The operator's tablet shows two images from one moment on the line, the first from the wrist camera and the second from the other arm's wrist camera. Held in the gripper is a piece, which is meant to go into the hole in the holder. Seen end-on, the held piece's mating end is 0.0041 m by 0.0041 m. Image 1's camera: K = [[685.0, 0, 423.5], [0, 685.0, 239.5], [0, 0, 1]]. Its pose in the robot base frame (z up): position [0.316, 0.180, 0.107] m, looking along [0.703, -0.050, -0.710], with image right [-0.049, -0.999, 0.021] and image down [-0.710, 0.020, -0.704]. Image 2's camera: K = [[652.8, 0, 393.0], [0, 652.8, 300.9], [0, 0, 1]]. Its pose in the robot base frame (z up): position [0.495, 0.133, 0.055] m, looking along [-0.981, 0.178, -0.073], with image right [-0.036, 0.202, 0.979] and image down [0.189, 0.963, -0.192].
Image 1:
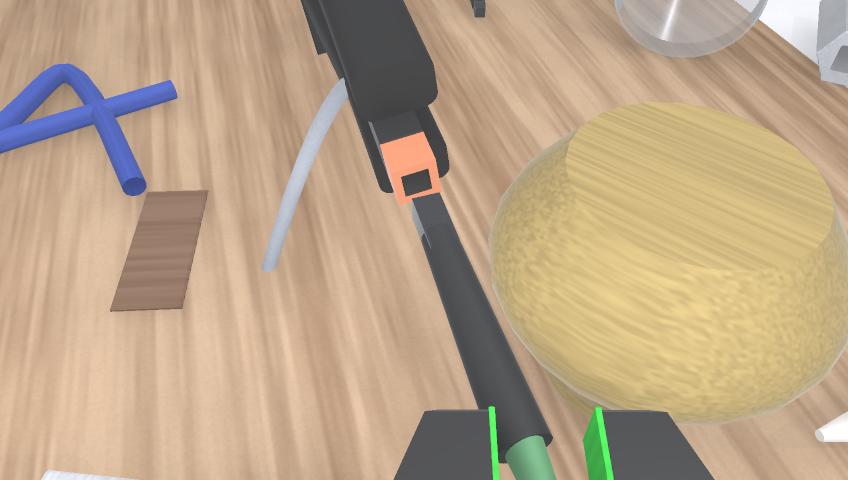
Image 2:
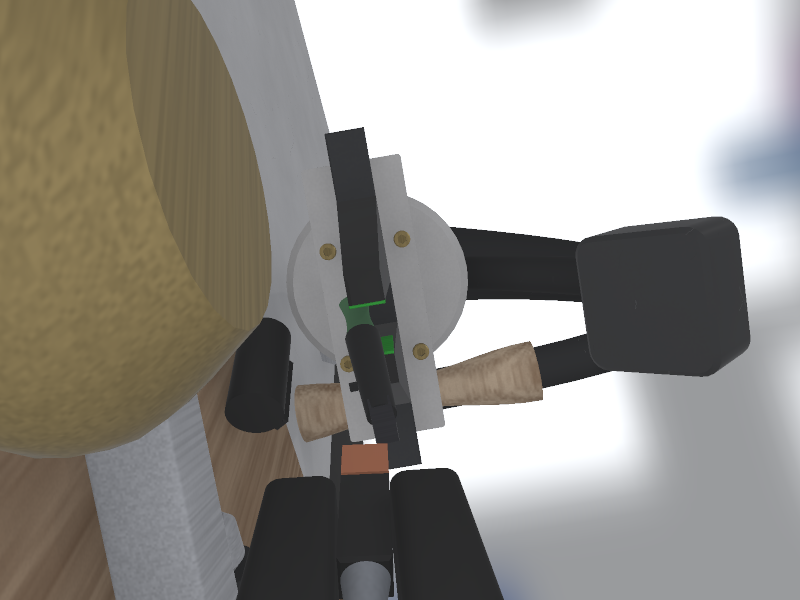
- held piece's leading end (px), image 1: [425, 204]
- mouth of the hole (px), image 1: [416, 182]
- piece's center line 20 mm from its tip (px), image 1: [472, 322]
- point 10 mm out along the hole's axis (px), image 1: [435, 228]
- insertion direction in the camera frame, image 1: [-0.27, -0.71, 0.65]
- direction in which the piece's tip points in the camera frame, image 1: [-0.30, -0.77, 0.56]
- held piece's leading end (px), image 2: [386, 434]
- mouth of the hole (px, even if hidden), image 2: [365, 462]
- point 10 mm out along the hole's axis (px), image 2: [365, 427]
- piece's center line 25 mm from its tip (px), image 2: [369, 363]
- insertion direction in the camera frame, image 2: [0.04, 0.39, -0.92]
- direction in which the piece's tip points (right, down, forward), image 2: [0.15, 0.40, -0.90]
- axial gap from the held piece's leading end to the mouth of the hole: 8 mm
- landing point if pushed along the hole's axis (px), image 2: [388, 464]
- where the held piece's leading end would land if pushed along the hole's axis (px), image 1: [410, 167]
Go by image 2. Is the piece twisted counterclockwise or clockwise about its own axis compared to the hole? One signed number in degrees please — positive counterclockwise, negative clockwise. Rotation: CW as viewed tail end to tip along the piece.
-8
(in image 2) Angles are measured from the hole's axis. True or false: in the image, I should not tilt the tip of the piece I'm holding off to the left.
False
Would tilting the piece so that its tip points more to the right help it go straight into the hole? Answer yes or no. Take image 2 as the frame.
no
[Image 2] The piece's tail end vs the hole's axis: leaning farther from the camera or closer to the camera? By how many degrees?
1 degree closer
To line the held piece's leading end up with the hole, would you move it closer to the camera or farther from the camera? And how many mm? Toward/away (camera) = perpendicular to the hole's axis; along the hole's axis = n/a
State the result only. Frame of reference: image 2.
0 mm
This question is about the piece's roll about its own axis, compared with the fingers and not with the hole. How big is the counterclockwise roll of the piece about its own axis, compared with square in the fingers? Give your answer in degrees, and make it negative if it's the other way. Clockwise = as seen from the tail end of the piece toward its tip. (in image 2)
-2
